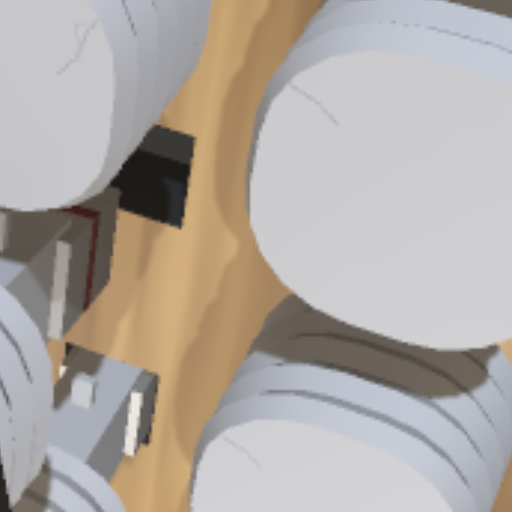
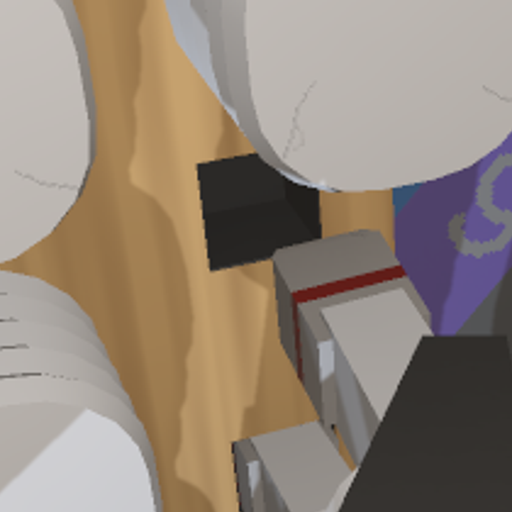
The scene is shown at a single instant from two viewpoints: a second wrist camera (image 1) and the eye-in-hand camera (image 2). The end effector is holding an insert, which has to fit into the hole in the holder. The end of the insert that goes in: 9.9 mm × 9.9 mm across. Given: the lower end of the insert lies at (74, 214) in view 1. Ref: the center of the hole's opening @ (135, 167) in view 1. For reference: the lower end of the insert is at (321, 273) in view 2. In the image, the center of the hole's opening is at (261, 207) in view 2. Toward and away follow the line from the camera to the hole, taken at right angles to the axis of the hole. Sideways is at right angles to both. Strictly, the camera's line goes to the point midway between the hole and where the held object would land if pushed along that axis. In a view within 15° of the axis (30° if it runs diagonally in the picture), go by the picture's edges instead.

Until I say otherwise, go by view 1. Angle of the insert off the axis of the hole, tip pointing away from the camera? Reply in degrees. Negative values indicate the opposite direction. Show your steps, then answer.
Tip at (74, 214)
10 mm back along its center line: (30, 260)
If it were straight, that would be at (28, 274)
The difference has a component of 11.0 px nearer to the camera
At about 7.83 px/mm, that's 11.0 / 7.83 = 1.4 mm
Its back end leans asin(1.4 / 10) = 8° that way, so its tip points further from the camera
=> 8
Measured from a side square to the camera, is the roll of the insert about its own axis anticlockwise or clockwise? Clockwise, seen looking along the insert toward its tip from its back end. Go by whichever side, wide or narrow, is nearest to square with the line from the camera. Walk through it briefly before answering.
Across its tip, its midline runs from (36, 204) to (112, 225)
Square to the camera, that would run from (43, 185) to (104, 243)
So it's rolled about 32° anticlockwise
=> Anticlockwise
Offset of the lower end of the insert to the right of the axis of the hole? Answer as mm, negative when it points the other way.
-2.0
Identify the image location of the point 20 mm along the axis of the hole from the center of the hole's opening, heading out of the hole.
(51, 280)
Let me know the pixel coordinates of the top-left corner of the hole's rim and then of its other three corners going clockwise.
(89, 105), (193, 137), (180, 227), (81, 195)
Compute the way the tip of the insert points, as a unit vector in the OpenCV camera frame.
[0.43, -0.49, 0.76]
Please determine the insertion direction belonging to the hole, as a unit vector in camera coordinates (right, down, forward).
[0.45, -0.60, 0.66]
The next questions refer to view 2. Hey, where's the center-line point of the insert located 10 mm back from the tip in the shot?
(361, 344)
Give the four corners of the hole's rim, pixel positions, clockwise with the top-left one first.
(198, 165), (313, 143), (320, 246), (211, 270)
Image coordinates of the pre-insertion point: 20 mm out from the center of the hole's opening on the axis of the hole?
(336, 314)
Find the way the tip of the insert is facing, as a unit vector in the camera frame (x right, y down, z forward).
[-0.43, -0.71, 0.56]
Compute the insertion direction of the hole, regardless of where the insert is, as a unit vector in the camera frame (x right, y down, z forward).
[-0.45, -0.60, 0.67]
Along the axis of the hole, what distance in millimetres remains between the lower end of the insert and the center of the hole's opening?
11.4 mm
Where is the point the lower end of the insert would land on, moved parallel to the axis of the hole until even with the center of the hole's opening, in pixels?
(279, 215)
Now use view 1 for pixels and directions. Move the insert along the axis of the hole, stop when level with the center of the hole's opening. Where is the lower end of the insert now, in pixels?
(121, 153)
